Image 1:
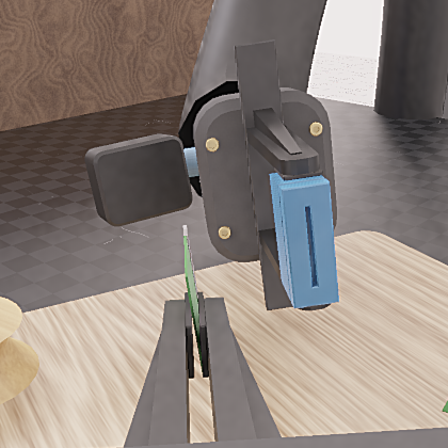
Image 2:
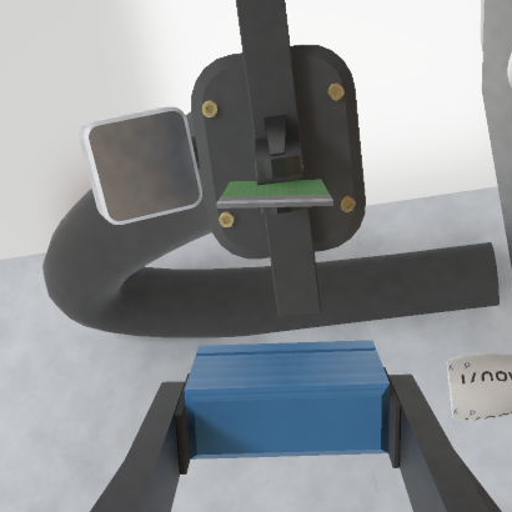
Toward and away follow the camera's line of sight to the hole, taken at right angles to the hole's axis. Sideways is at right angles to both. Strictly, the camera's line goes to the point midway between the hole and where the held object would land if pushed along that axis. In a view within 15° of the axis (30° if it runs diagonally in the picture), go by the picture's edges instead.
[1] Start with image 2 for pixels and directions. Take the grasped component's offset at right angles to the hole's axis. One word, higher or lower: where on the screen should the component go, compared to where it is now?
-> lower

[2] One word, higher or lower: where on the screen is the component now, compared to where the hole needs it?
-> higher

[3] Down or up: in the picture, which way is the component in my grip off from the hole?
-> up

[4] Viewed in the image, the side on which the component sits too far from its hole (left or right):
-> Left
